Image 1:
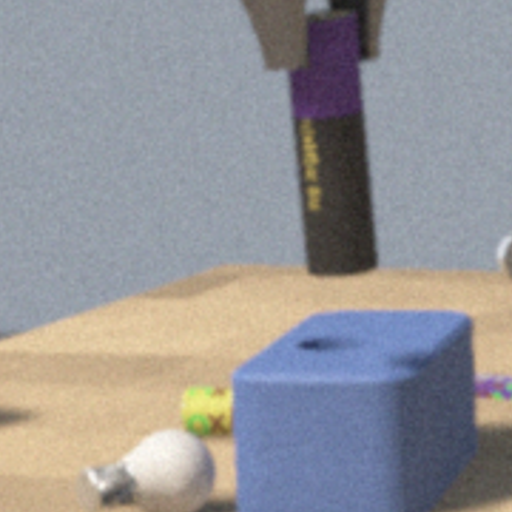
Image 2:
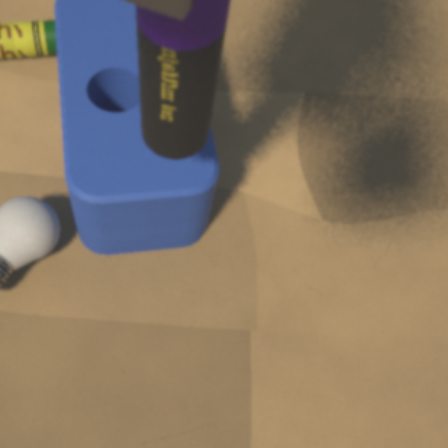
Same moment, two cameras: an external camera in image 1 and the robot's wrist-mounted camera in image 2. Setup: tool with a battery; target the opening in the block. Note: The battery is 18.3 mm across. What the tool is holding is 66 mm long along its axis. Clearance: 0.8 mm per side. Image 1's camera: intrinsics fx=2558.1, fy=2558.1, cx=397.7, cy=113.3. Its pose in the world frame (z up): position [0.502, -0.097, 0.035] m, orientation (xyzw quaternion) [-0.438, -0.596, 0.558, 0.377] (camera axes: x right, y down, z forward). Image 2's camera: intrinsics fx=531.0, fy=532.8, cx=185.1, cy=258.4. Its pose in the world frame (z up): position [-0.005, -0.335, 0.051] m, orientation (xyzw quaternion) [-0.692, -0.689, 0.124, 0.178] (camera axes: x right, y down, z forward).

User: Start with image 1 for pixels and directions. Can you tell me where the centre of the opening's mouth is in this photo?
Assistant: (332, 343)
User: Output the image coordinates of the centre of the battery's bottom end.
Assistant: (343, 269)
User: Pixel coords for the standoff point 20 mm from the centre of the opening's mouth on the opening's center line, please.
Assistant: (329, 270)
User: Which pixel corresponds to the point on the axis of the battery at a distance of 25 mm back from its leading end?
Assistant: (333, 173)
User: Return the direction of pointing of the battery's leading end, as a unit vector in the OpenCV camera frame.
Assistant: [0.09, 0.98, 0.16]
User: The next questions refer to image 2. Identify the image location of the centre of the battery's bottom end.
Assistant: (175, 130)
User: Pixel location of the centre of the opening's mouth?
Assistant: (115, 89)
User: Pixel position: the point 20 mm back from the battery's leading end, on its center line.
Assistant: (177, 82)
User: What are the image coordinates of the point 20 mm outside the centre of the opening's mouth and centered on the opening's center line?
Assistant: (113, 43)
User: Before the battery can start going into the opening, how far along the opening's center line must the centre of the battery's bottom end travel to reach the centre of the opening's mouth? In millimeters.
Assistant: 26.5 mm
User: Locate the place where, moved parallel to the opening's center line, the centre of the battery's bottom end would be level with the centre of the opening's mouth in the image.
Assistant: (170, 184)
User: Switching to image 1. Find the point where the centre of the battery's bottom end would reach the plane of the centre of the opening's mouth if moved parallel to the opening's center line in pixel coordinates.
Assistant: (347, 373)
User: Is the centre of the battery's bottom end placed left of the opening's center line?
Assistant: No
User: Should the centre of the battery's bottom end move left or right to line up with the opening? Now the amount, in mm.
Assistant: 3.5 mm left
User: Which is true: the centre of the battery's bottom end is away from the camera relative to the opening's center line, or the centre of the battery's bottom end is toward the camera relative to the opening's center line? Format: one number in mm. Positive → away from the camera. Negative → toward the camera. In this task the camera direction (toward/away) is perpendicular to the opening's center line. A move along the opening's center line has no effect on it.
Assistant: -41.6
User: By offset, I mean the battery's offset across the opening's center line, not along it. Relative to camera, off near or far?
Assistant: Near
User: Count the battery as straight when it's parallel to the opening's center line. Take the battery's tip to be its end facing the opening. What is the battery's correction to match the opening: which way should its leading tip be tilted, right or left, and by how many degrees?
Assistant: Left, 3 degrees
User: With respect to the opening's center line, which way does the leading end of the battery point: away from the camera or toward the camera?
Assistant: Away
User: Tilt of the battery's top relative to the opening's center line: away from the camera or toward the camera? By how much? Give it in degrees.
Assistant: 4° toward
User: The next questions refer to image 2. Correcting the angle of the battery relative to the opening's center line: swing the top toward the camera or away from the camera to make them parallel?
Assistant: Away
